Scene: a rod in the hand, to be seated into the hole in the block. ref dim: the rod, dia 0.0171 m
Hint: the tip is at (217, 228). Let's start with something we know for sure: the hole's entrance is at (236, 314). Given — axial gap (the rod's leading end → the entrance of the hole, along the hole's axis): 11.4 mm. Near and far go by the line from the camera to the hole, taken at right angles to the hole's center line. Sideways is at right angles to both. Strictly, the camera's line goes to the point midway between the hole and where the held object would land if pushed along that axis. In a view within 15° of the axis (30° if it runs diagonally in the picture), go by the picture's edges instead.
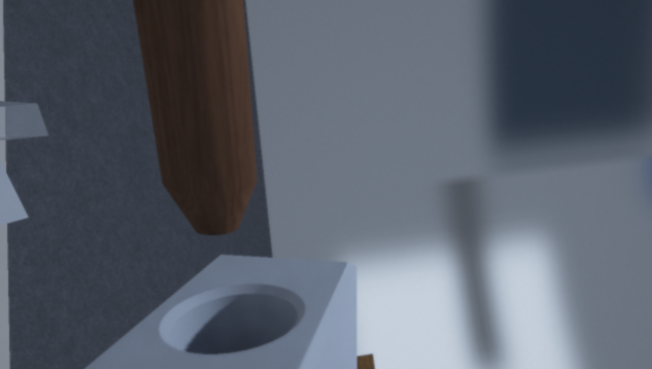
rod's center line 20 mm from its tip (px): (205, 130)
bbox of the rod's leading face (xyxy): [195, 222, 238, 235]
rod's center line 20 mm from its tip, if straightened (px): (204, 130)
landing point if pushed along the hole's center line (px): (223, 277)

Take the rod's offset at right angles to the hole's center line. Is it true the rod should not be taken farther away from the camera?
Yes

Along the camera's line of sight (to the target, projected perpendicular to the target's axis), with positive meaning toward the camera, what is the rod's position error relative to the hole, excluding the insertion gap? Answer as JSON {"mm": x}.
{"mm": -16.9}
